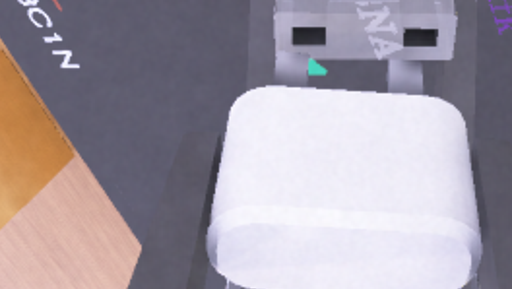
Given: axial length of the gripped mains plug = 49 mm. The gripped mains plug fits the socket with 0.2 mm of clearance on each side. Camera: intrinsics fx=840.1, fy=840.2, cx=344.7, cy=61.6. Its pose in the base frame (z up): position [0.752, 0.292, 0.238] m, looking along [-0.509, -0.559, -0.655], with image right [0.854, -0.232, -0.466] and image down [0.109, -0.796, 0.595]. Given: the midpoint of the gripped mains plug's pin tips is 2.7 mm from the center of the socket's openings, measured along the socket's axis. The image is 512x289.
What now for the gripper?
Roll the gripped mains plug 3 degrees counterclockwise, as seen from its rear end. Move the gripped mains plug 3.3 mm right and 4.2 mm towards the camera. Then slide it straight in.

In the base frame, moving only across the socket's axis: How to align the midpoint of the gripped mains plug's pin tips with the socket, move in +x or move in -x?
+x

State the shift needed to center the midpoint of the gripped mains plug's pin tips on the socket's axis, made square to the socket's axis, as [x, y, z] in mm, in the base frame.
[3.8, 3.4, -1.7]

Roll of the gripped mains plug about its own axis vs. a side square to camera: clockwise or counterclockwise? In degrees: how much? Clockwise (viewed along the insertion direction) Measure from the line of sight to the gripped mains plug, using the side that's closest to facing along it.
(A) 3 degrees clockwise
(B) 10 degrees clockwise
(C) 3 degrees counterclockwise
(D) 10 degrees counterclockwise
A

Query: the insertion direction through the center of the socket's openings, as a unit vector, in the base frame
[-0.47, 0.06, -0.88]

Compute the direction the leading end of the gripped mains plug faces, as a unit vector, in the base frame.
[-0.45, 0.05, -0.89]

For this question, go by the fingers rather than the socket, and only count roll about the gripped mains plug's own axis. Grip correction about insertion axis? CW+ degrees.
-3°

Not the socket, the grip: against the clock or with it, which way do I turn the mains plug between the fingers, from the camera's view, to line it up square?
against
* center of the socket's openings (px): (364, 37)
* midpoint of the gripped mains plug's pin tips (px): (348, 62)
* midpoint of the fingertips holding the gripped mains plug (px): (346, 153)
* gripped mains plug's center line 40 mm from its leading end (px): (344, 217)
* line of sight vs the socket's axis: 37 degrees
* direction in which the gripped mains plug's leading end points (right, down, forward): [0.02, -0.62, 0.78]
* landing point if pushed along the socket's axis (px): (348, 54)
